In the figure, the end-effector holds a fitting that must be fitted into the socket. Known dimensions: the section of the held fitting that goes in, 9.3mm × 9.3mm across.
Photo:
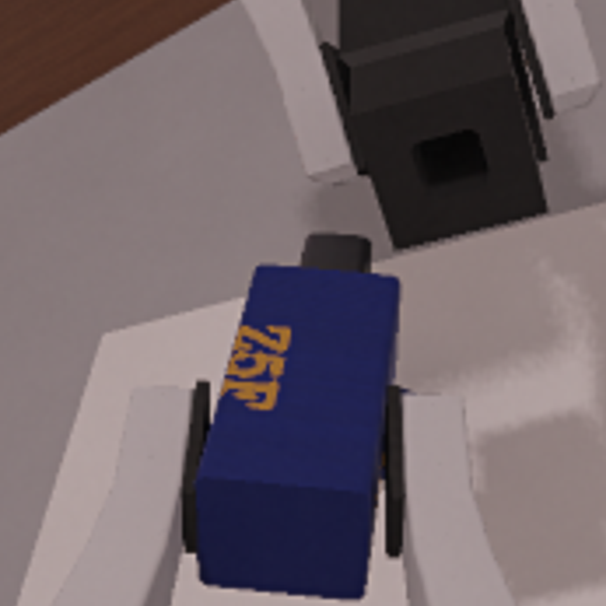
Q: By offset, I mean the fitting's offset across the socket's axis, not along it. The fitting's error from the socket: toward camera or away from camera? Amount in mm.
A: Away from camera, 8.5 mm.
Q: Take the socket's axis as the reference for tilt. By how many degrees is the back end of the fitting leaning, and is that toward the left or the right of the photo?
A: 6°, toward the left.
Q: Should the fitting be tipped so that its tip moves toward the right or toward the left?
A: Its tip should move toward the left.
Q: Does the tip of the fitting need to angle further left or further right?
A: Further left
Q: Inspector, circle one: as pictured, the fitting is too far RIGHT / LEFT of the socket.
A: Left
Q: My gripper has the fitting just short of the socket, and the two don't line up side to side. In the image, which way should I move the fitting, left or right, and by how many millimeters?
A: Right, 16.2 mm
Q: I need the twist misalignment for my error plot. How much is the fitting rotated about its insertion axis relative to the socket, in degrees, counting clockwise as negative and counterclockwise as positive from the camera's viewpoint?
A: -18°
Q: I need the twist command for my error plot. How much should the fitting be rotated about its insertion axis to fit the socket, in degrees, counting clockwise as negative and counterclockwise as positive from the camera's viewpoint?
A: 18°
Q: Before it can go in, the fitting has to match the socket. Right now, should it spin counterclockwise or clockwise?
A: counterclockwise
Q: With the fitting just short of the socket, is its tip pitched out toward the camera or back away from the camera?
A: Out toward the camera
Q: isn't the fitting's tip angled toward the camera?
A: yes
